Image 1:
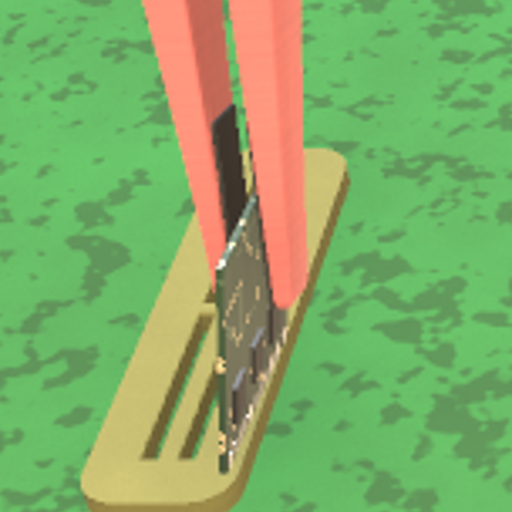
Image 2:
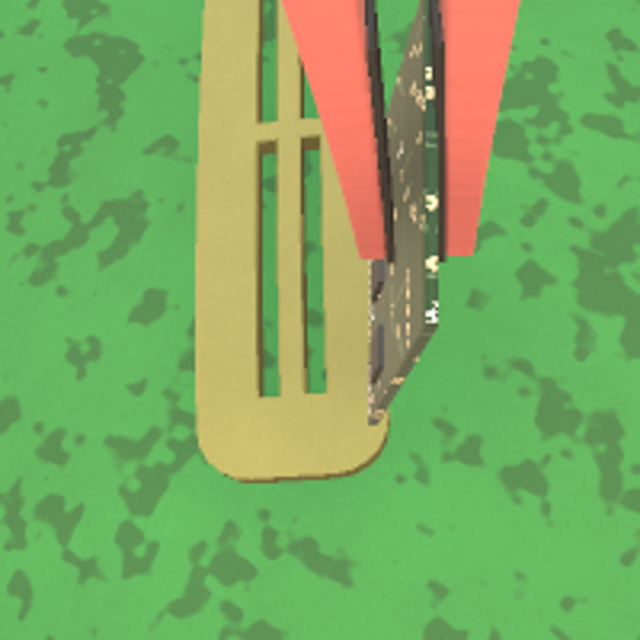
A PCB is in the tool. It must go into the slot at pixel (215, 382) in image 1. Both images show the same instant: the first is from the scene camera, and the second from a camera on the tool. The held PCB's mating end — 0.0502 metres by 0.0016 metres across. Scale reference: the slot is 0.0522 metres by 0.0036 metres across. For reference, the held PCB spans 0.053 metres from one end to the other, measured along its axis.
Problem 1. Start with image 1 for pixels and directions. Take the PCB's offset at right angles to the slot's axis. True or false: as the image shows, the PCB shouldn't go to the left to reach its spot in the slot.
False

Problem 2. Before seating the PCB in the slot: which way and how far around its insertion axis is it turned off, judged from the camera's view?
clockwise 3°

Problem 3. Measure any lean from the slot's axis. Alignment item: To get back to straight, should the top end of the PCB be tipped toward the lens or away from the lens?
The top end should be tipped 4° away from the lens.

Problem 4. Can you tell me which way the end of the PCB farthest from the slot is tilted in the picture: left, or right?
Right

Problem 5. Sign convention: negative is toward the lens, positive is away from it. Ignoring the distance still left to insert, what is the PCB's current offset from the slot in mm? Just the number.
-11.0

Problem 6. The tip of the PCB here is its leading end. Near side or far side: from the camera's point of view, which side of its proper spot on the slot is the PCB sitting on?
Near side

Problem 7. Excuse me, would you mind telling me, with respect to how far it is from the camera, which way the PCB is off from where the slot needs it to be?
Too near the camera

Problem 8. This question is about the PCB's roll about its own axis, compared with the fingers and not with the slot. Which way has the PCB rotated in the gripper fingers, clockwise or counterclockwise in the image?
Clockwise

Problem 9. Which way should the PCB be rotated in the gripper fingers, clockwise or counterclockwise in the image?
Counterclockwise
